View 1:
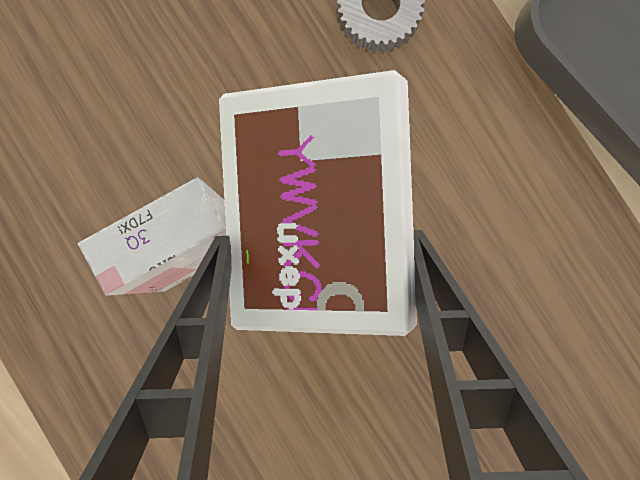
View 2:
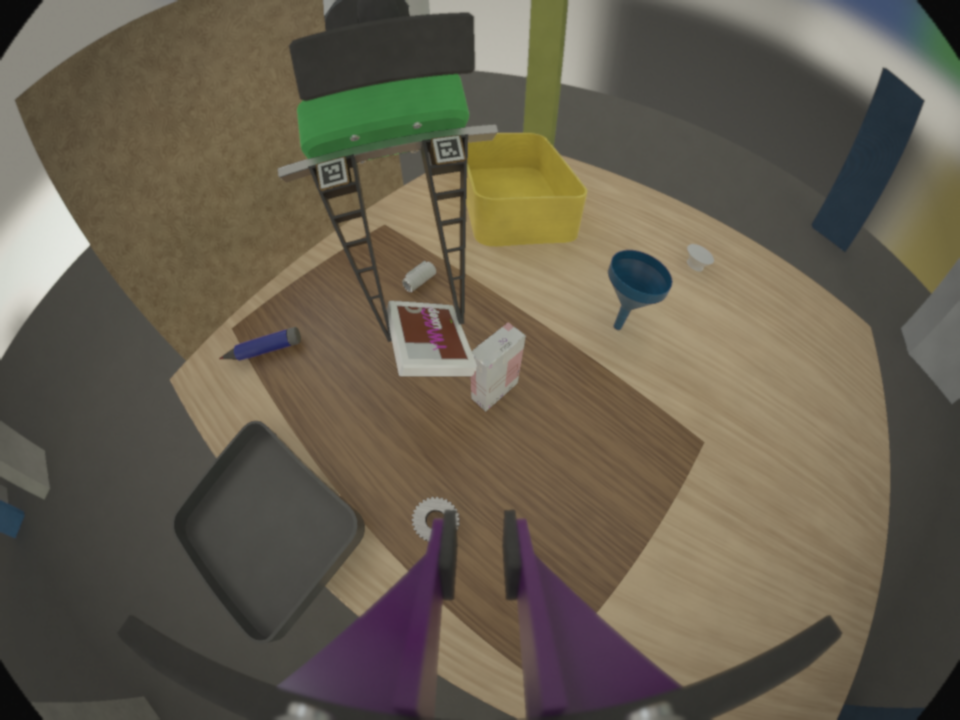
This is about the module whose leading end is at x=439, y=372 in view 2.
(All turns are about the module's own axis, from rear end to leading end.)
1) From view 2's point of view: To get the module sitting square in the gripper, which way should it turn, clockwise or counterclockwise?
counterclockwise
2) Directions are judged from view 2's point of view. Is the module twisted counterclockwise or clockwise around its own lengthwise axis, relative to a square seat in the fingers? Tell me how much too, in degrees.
clockwise, 23 degrees
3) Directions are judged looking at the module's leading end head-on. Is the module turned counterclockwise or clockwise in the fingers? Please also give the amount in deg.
clockwise, 23 degrees
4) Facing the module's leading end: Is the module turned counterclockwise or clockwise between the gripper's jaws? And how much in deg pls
clockwise, 23 degrees
